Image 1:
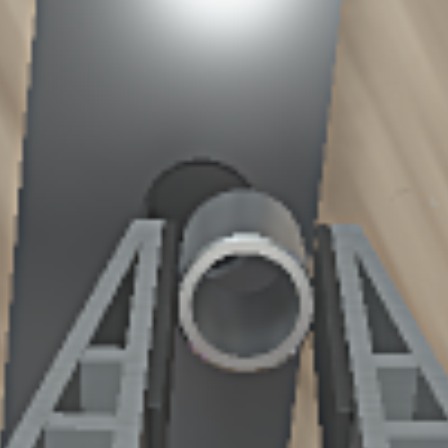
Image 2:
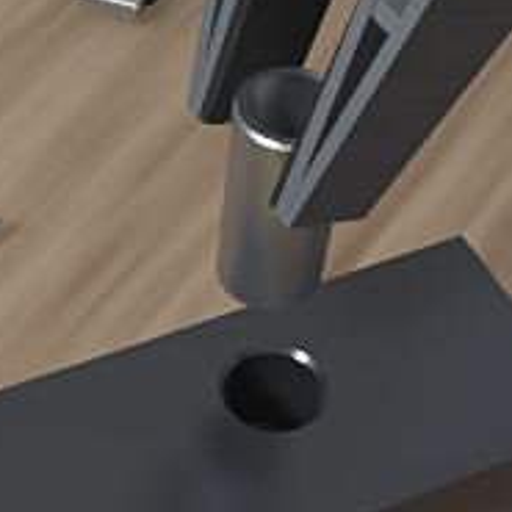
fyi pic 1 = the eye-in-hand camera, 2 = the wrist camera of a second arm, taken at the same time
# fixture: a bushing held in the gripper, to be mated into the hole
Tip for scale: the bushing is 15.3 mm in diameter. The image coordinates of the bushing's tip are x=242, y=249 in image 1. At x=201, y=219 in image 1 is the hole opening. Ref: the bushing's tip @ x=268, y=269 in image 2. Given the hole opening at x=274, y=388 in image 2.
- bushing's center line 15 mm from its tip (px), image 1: x=243, y=276
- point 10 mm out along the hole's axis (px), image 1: x=199, y=233
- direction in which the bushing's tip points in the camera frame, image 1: [-0.02, -0.08, 1.00]
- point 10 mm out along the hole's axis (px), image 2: x=282, y=345
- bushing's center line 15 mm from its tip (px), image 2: x=281, y=188
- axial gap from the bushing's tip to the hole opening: 20.8 mm
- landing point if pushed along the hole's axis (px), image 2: x=253, y=364
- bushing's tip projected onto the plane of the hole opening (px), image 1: x=240, y=217
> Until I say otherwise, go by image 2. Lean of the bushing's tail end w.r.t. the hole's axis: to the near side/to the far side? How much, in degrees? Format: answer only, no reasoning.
0°
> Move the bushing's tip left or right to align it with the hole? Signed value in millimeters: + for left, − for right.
-3.8
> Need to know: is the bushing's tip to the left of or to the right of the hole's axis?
left
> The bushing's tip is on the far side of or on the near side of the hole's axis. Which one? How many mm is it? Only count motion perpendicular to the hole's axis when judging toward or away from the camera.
4.0 mm to the far side
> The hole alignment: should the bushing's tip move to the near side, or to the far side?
near side
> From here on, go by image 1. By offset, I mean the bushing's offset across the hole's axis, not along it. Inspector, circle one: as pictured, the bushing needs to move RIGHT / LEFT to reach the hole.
Left
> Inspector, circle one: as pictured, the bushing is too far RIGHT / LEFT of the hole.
Right
